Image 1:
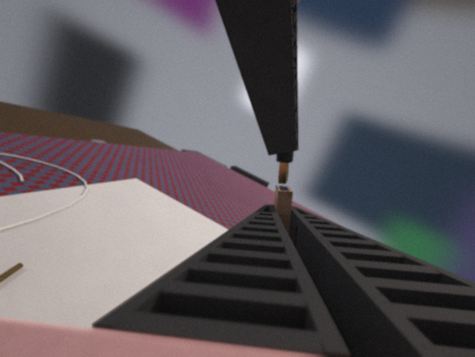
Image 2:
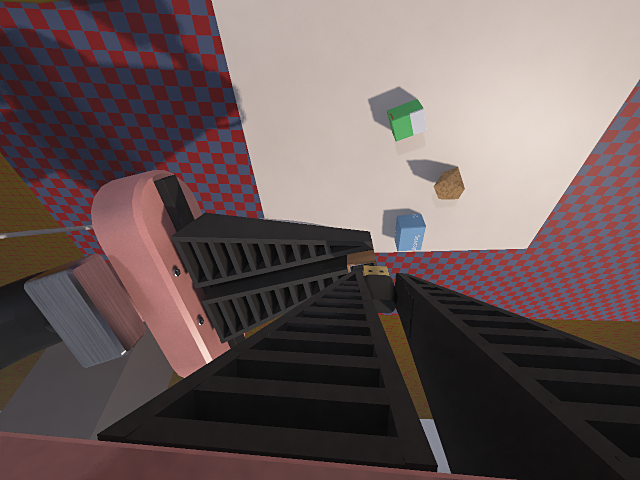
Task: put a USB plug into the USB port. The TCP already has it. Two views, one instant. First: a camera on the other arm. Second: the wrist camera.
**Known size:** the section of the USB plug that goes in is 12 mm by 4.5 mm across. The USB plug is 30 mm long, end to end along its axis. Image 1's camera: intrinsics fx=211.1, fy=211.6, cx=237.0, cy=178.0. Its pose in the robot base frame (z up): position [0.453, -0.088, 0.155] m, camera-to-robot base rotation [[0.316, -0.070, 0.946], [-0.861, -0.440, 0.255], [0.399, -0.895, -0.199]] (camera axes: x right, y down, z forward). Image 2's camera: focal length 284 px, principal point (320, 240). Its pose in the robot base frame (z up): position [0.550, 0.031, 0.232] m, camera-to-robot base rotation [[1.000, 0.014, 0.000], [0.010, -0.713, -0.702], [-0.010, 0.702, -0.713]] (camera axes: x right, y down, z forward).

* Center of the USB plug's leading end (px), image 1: (283, 182)
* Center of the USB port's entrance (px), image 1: (283, 188)
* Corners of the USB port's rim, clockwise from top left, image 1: (277, 185), (286, 186), (290, 191), (280, 190)
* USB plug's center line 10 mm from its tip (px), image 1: (284, 165)
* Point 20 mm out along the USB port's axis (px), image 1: (286, 152)
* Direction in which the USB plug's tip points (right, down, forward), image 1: [-0.04, 0.99, 0.17]
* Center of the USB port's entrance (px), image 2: (362, 268)
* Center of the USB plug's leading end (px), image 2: (374, 269)
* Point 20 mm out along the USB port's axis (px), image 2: (364, 290)
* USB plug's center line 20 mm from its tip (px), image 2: (378, 291)
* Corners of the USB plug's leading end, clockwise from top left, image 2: (363, 265), (387, 266), (386, 274), (362, 272)
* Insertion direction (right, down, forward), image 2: [0.08, -0.41, 0.91]
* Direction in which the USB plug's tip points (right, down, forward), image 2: [0.08, -0.40, 0.91]
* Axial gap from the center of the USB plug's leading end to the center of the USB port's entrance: 2 mm
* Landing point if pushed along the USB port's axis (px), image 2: (374, 267)
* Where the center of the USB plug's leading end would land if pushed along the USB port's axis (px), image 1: (282, 186)
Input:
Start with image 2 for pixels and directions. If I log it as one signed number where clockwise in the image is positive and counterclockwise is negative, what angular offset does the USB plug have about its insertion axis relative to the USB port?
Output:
13°
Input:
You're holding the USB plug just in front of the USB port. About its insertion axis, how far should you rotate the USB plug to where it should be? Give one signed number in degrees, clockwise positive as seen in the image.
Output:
-13°
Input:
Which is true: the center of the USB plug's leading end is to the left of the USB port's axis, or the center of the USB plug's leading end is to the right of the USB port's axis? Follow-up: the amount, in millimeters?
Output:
6 mm right
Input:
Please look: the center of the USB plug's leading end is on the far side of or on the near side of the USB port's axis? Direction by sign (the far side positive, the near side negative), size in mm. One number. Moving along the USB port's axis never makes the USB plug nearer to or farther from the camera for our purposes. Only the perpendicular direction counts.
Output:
0
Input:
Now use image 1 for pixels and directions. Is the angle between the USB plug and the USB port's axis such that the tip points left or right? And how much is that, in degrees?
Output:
0°
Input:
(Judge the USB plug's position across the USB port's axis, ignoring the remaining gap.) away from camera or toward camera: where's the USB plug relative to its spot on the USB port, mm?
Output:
away from camera, 6 mm
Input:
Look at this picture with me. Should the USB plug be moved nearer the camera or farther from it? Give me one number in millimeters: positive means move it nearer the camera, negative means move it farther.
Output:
+6 mm
